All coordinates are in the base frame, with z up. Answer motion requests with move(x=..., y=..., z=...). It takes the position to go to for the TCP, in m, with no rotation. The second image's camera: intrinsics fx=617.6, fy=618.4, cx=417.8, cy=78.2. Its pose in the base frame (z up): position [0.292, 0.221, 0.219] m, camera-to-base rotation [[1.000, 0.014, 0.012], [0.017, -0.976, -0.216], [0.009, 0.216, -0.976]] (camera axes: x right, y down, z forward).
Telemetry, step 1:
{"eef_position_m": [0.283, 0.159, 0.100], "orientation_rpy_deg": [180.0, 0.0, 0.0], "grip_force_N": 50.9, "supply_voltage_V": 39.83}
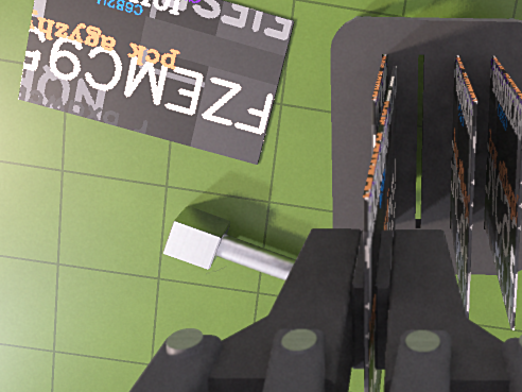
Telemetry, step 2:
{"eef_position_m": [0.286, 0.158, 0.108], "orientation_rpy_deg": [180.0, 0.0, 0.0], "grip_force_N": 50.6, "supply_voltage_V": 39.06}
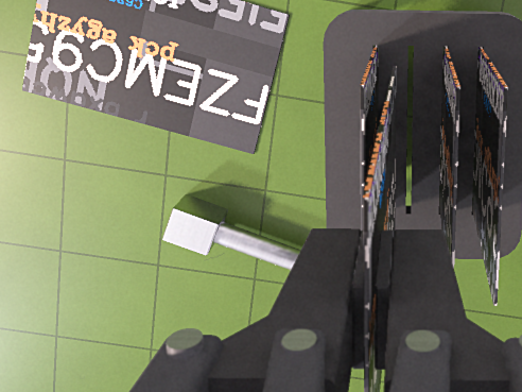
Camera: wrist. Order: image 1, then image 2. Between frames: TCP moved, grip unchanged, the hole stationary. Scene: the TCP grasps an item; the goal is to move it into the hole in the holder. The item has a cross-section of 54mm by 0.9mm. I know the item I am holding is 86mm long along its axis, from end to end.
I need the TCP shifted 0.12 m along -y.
move(x=0.286, y=0.038, z=0.108)
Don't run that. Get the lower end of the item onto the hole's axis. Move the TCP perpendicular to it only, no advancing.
move(x=0.290, y=0.161, z=0.108)
